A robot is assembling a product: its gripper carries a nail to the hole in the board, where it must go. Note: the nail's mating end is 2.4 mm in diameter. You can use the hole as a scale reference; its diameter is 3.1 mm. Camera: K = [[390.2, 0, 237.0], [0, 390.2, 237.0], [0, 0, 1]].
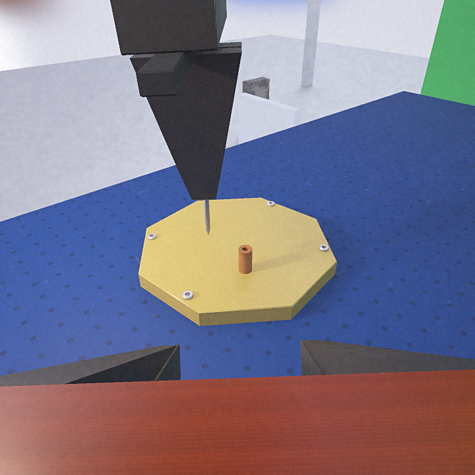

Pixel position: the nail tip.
(208, 235)
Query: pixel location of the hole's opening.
(245, 248)
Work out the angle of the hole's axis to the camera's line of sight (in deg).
54
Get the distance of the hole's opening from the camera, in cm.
20.0 cm
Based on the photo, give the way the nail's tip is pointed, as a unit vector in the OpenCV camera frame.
[0.00, 0.84, 0.54]
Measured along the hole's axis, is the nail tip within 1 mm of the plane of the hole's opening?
No
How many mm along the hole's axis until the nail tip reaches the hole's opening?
7.5 mm
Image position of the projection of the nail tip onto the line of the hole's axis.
(245, 236)
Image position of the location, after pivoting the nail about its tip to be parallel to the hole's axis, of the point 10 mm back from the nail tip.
(207, 218)
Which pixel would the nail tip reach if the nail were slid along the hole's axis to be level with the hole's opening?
(209, 247)
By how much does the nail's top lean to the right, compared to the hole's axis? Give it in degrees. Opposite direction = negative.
0
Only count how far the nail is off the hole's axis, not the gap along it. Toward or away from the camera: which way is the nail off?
Away from the camera
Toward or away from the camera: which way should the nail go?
Toward the camera
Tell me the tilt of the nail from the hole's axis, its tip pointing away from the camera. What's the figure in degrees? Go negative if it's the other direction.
-2
